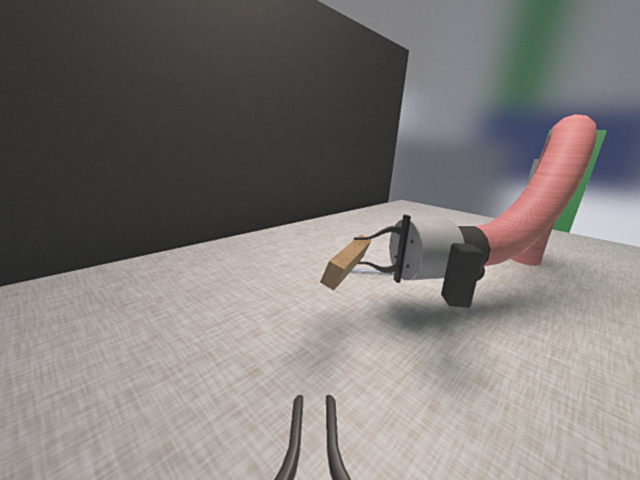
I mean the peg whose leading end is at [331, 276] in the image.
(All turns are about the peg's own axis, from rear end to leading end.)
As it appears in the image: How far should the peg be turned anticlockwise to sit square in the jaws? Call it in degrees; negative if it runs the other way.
18
